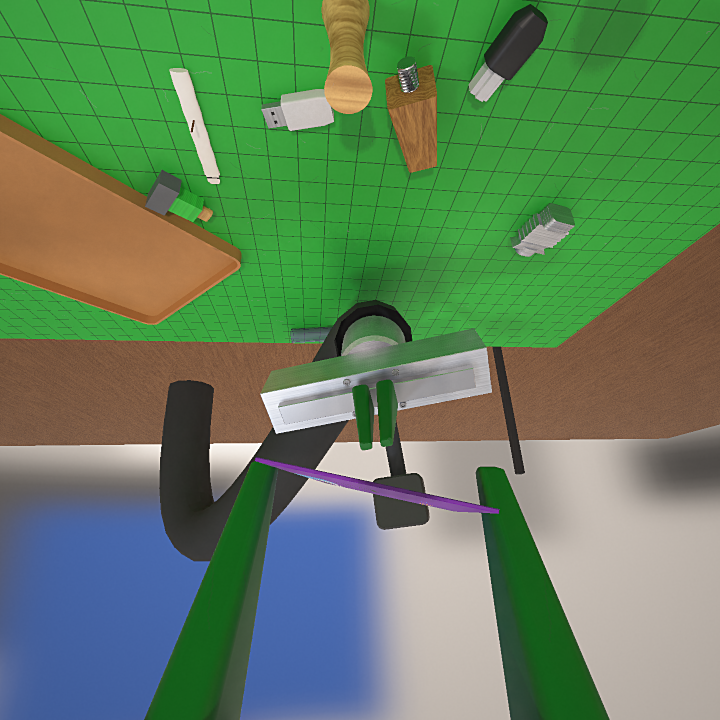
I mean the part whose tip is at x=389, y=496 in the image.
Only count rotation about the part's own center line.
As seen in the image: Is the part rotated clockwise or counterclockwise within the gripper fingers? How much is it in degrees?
clockwise, 10 degrees
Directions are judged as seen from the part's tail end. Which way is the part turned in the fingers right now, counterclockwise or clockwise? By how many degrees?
clockwise, 10 degrees
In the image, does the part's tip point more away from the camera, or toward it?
away
